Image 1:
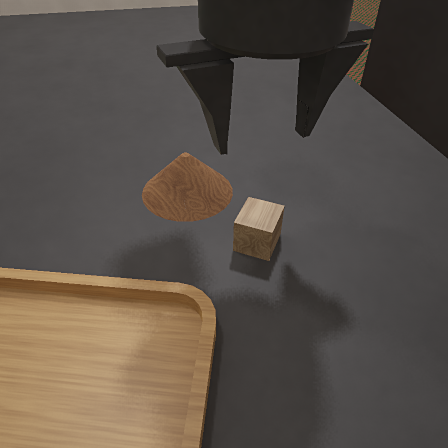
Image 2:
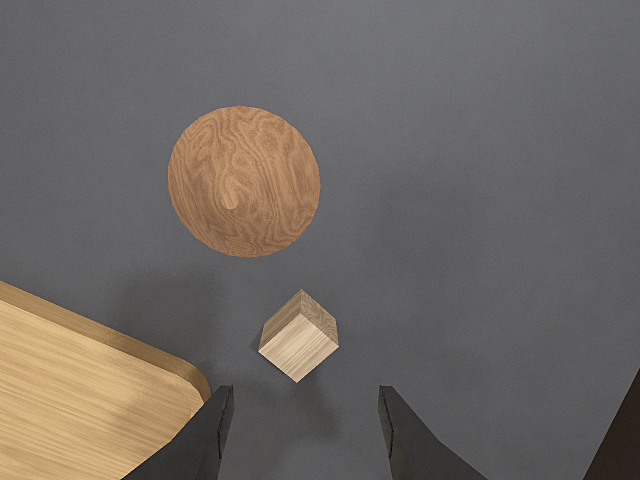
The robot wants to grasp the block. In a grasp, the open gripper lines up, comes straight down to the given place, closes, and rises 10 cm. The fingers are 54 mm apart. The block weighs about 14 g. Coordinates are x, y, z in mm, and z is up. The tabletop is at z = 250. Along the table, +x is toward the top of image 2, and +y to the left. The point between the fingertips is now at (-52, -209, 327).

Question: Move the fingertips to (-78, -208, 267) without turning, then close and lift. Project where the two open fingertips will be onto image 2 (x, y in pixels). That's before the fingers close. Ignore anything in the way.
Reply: (258, 357) and (356, 358)

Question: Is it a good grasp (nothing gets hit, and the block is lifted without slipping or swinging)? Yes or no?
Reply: No
